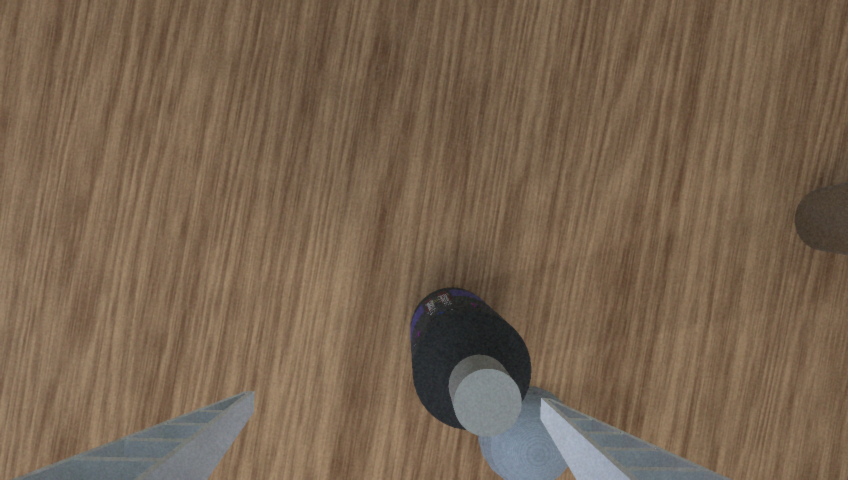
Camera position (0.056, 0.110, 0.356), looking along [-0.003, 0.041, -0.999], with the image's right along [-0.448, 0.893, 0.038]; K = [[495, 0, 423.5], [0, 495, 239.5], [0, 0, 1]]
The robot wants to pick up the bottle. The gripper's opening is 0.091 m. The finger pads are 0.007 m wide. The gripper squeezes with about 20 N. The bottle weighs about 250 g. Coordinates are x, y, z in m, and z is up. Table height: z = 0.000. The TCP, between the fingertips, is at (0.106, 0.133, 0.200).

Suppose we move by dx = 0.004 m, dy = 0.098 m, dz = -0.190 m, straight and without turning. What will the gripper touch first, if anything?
The bottle

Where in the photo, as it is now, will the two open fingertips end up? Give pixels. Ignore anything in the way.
(458, 375) and (586, 378)

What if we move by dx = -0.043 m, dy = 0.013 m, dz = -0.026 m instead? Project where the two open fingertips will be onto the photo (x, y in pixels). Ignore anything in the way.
(361, 287) and (604, 295)

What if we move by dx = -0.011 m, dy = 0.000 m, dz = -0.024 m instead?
(287, 352) and (536, 359)
